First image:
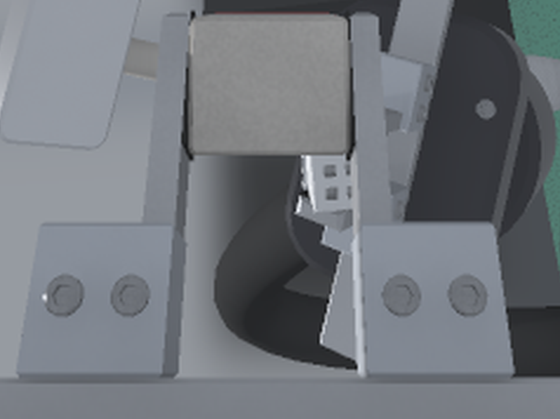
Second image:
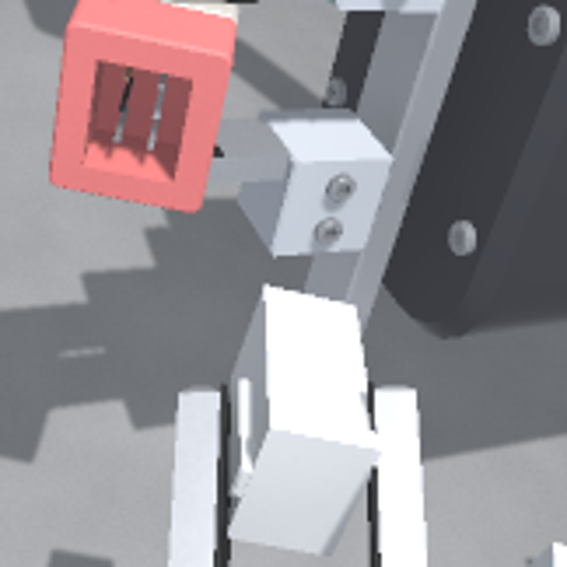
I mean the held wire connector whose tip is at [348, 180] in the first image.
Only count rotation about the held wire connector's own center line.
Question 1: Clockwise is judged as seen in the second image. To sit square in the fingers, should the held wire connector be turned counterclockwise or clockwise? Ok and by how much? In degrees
19 deg counterclockwise
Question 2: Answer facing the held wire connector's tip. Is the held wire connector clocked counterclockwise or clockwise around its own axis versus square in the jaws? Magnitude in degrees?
19 deg counterclockwise
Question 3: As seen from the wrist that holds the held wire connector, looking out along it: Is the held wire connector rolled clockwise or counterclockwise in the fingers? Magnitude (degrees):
19 deg clockwise
